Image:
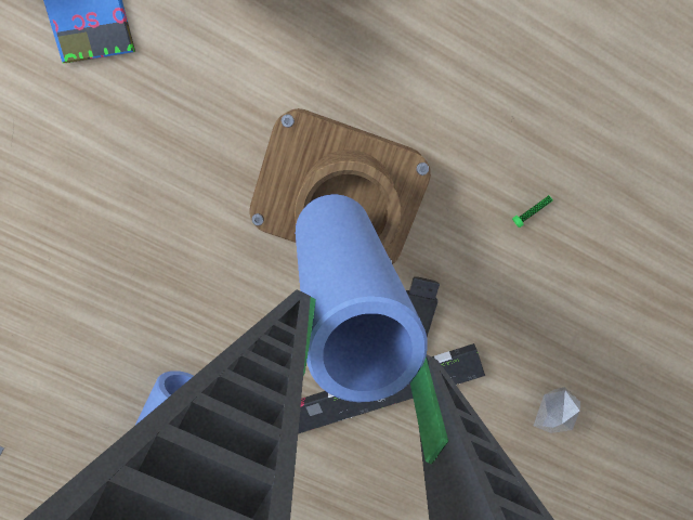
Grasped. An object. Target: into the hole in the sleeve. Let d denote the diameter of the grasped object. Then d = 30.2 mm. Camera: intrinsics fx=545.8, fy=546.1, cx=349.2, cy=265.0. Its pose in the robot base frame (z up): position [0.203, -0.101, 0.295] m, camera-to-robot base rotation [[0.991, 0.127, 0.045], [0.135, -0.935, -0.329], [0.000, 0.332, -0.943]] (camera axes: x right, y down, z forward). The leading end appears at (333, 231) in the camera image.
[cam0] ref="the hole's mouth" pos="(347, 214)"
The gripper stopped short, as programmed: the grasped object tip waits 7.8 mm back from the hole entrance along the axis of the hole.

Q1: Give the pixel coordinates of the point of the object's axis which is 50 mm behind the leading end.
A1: (348, 283)
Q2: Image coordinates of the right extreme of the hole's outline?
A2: (387, 214)
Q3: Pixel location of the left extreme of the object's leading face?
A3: (295, 232)
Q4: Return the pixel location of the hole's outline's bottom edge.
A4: (348, 252)
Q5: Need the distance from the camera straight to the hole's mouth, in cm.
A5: 22.4 cm
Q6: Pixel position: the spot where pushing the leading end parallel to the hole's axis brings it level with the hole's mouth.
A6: (333, 226)
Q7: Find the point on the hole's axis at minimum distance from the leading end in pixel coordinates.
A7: (347, 219)
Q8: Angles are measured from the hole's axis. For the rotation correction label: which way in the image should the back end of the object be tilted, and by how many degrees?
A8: Left, 6.9°
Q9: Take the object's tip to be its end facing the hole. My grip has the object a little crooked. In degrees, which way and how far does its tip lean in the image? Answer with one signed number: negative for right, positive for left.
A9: 6.9°
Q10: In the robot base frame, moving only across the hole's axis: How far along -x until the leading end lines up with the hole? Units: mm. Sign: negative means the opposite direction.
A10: -5.1
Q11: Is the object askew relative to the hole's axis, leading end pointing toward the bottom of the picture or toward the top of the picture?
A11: up
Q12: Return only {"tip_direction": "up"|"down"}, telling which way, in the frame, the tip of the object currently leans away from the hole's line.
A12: {"tip_direction": "up"}
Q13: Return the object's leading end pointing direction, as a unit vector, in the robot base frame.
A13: [-0.13, 0.04, -0.99]
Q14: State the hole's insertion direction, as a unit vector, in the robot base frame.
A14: [0.00, 0.00, -1.00]
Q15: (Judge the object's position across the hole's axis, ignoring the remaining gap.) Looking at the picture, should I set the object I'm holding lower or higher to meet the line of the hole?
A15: higher
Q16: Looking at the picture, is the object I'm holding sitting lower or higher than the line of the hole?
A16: lower
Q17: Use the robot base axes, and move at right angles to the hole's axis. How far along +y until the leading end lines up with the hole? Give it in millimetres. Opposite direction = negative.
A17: +5.5
